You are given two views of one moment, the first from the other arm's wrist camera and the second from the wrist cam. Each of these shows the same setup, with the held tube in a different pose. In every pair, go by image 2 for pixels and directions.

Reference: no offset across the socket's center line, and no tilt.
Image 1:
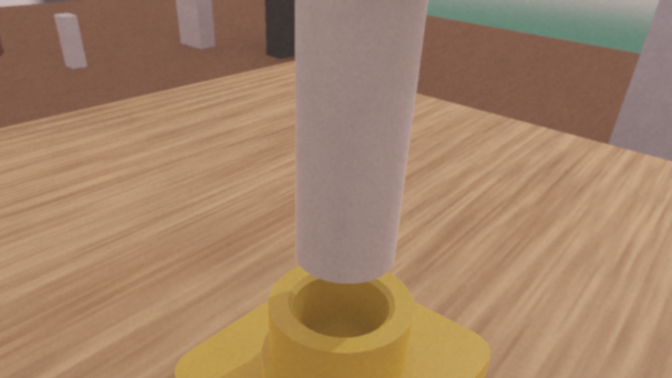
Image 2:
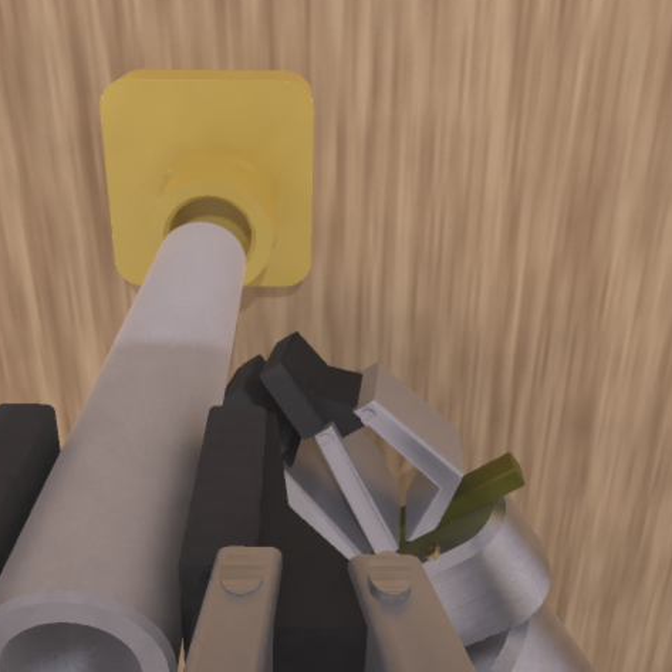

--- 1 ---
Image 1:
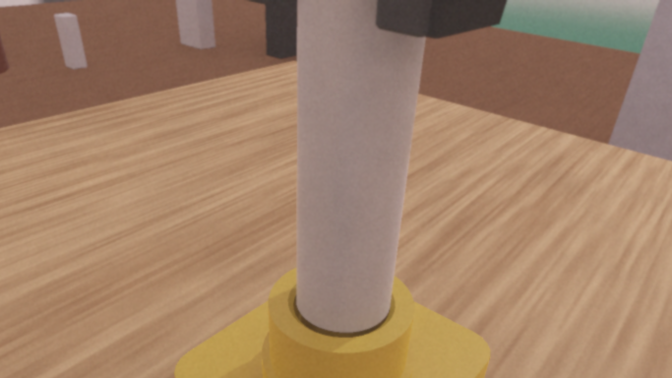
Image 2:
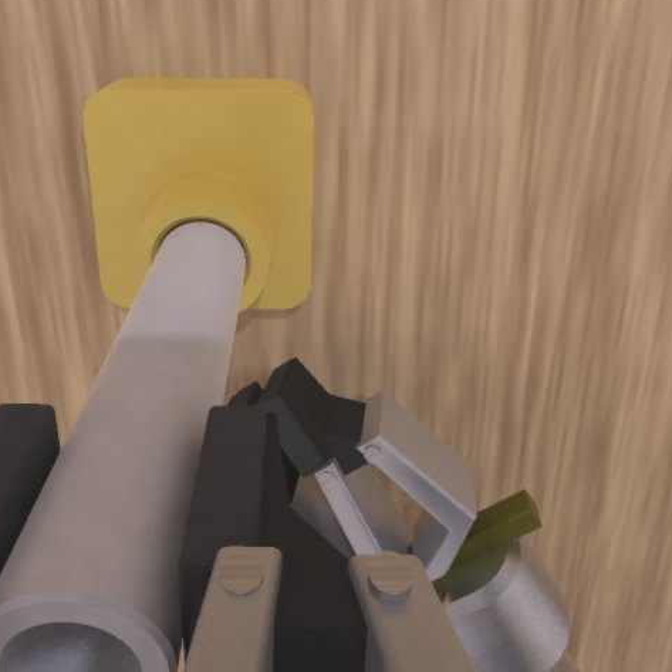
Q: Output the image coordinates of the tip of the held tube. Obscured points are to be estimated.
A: (202, 262)

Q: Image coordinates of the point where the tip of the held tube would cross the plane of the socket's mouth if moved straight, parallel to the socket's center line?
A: (202, 261)

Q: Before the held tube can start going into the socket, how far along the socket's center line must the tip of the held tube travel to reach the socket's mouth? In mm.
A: 0.2 mm

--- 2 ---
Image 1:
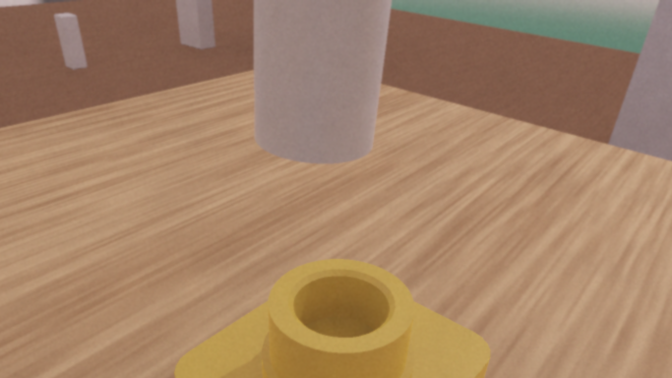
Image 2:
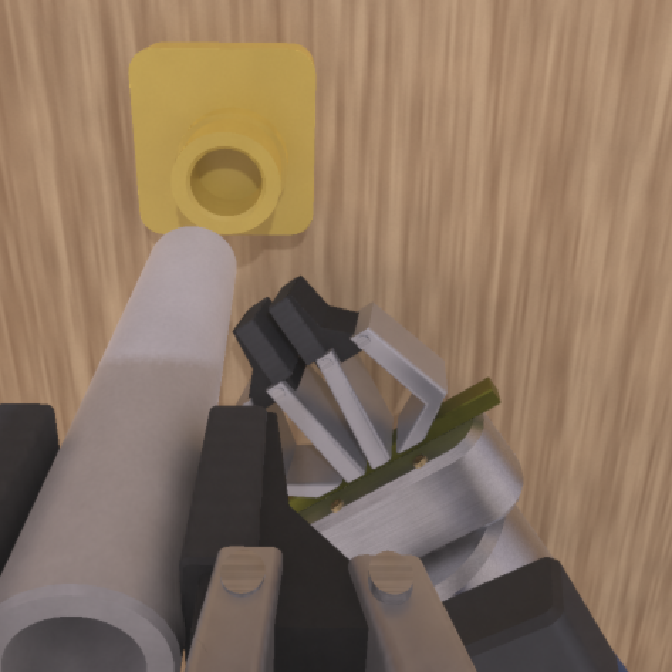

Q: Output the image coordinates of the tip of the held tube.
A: (193, 266)

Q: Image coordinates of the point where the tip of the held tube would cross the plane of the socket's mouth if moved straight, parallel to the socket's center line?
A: (214, 204)

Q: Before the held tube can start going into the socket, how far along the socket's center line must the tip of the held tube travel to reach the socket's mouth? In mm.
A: 40.9 mm

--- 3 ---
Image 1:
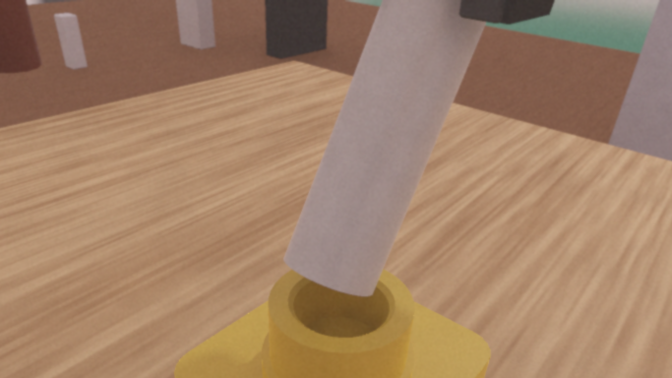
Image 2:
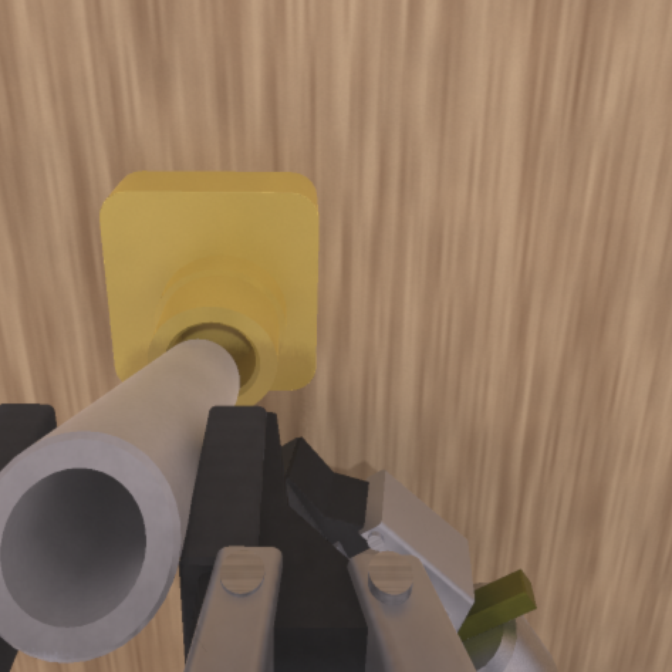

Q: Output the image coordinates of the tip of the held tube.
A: (196, 384)

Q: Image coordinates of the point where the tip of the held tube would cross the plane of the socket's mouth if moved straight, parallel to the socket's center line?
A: (200, 367)

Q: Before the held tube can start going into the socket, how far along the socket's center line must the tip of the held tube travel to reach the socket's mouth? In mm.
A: 6.5 mm
